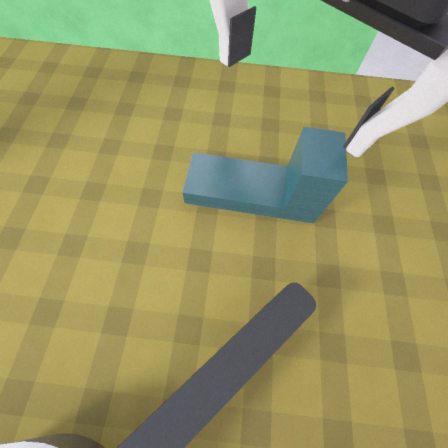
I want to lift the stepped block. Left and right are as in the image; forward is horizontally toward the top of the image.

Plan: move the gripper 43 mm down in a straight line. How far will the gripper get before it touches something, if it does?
About 10 mm
